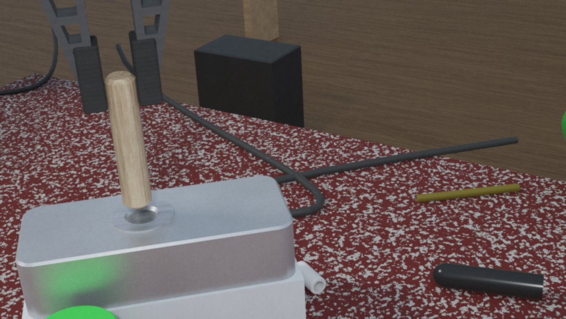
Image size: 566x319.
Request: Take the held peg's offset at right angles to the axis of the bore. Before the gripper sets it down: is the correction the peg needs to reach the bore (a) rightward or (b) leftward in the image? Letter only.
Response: a

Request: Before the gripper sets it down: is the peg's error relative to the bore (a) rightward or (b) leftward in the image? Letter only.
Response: b

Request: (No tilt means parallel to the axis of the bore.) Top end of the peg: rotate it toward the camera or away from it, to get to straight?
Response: Away

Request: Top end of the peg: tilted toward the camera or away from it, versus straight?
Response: Toward
